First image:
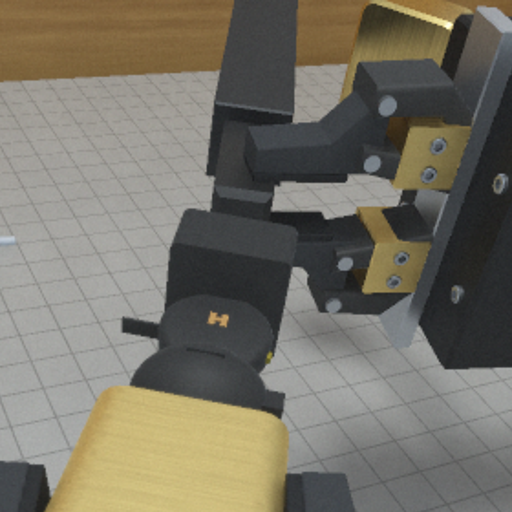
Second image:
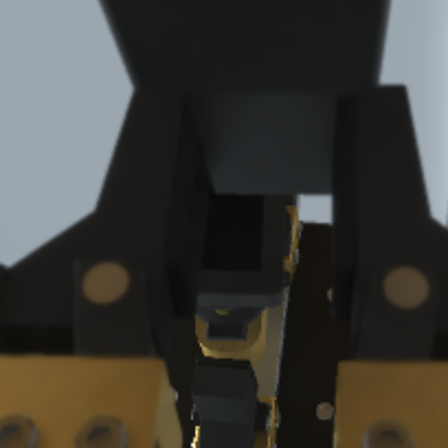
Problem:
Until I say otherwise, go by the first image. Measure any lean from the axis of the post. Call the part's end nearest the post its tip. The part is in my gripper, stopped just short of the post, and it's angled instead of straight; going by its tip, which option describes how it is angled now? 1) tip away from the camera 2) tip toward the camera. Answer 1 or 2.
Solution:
1

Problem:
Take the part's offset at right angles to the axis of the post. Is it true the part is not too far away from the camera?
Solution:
Yes

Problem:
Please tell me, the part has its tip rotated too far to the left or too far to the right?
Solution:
Too far to the right.

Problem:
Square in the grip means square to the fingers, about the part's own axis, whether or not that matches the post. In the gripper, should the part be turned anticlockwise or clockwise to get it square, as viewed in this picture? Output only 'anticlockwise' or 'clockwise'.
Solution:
anticlockwise

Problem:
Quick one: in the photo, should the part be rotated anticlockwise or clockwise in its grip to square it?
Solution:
It should be rotated anticlockwise in its grip.

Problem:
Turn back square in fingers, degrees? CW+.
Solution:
-5°
